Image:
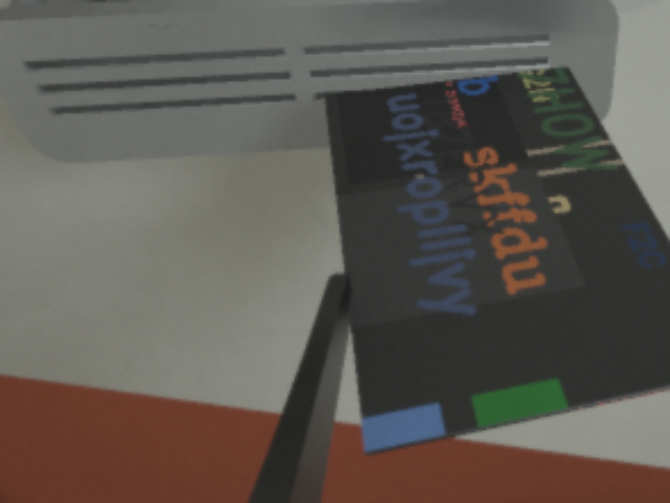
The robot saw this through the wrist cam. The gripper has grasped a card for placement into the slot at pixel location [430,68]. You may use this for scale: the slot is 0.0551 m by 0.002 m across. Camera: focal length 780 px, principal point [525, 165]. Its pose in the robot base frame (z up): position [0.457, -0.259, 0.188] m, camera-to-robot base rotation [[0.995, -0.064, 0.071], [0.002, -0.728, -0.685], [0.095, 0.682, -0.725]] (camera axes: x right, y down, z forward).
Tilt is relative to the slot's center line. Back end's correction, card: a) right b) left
b
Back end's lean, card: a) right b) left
a
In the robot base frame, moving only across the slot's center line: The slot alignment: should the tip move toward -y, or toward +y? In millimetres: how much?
4 mm -y
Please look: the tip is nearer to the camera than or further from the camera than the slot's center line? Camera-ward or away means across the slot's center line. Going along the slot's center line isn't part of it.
Nearer
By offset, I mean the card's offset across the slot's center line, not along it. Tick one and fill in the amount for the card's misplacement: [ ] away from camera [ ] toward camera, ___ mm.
Toward camera, 4 mm
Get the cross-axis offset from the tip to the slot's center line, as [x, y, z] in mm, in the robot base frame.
[-4.6, -3.7, 0.0]
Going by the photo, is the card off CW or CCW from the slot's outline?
It's off 2° CW.
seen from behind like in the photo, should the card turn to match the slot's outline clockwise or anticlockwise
anticlockwise
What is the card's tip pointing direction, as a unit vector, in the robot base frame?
[-0.16, -0.08, -0.98]
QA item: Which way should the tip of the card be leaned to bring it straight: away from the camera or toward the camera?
The tip should be leaned 5° toward the camera.
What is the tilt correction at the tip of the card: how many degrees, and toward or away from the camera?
5° toward the camera
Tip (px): [450, 81]
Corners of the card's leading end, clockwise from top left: [330, 93], [562, 66], [561, 70], [331, 97]
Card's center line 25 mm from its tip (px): [473, 148]
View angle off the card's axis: 33°
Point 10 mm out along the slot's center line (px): [430, 95]
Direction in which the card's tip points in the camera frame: [-0.26, -0.60, 0.76]
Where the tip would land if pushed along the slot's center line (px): [449, 54]
